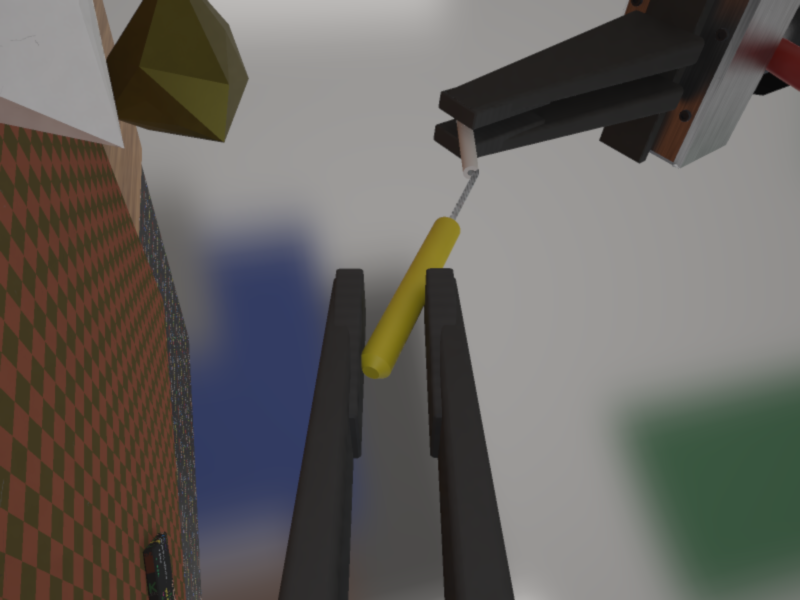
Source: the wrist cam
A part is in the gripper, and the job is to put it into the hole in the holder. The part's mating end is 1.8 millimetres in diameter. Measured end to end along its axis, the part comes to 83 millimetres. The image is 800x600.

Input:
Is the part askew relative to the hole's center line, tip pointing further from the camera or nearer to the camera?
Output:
Further
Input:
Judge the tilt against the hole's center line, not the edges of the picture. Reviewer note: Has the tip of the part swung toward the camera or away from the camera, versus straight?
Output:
The tip has swung 9° away from the camera.
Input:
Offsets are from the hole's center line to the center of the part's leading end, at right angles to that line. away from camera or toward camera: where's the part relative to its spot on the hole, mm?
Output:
toward camera, 2.0 mm
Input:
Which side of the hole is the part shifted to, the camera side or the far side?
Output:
The camera side, 2.0 mm.
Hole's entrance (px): [471, 172]
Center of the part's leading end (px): [478, 169]
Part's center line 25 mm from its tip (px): [453, 216]
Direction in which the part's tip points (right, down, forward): [0.35, -0.65, 0.68]
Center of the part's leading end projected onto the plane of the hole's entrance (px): [477, 166]
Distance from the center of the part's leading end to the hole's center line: 3.0 mm
